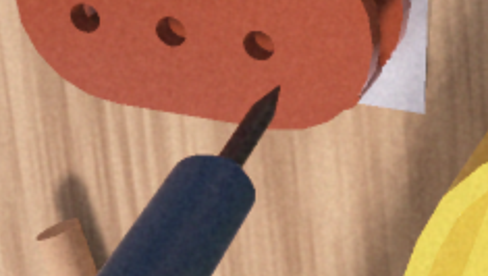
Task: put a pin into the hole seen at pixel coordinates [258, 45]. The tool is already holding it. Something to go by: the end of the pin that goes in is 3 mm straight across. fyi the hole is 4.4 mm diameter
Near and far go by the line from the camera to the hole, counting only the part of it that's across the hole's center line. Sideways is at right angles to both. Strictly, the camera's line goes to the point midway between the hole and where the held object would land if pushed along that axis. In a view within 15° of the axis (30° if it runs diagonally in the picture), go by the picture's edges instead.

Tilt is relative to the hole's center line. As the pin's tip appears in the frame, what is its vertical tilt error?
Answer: Tip tilted up
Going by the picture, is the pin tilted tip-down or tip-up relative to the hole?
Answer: tip-up
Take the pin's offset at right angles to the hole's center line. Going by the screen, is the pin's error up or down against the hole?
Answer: The error is down on the screen.
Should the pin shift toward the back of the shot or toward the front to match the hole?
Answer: Toward the back
